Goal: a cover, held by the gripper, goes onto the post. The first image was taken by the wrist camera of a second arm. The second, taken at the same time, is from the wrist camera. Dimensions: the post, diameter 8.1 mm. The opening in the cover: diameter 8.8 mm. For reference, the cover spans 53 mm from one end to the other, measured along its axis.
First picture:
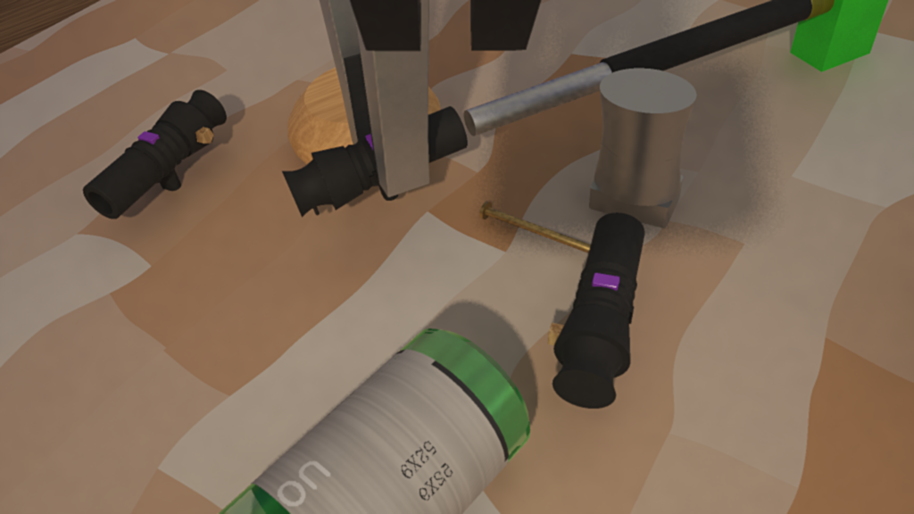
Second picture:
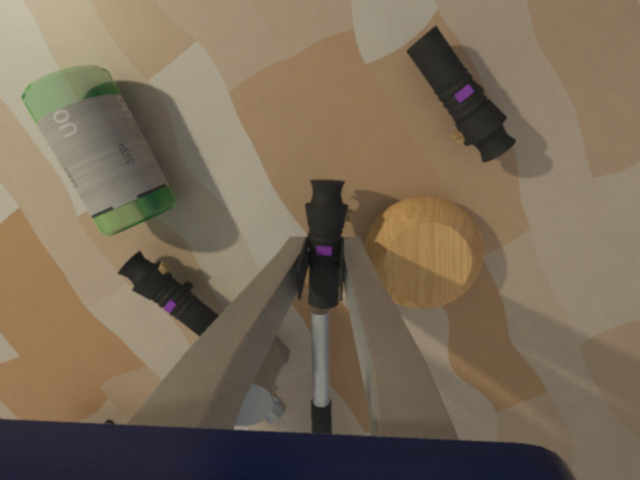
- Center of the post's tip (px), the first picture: (469, 123)
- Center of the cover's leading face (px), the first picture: (458, 126)
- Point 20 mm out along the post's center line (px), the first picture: (408, 144)
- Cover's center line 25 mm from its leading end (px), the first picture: (381, 158)
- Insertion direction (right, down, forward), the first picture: [0.90, -0.36, 0.25]
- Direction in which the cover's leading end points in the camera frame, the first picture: [0.90, -0.39, 0.17]
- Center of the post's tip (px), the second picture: (320, 310)
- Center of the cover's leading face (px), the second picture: (323, 303)
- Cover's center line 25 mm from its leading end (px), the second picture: (325, 247)
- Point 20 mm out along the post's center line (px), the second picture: (319, 268)
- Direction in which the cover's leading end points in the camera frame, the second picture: [-0.03, 0.97, 0.23]
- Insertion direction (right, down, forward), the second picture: [0.01, 0.95, 0.31]
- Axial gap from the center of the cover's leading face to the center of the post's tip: 3.1 mm
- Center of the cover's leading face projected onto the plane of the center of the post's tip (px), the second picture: (323, 309)
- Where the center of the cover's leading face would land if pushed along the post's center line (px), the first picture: (467, 123)

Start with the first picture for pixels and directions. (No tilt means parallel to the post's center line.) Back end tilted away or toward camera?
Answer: away

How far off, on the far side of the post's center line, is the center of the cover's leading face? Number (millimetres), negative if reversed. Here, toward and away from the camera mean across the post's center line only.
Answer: +1.7

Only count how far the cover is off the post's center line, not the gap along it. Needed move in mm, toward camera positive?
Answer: 1.7 mm

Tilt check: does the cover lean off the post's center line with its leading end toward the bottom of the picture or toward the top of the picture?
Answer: Up
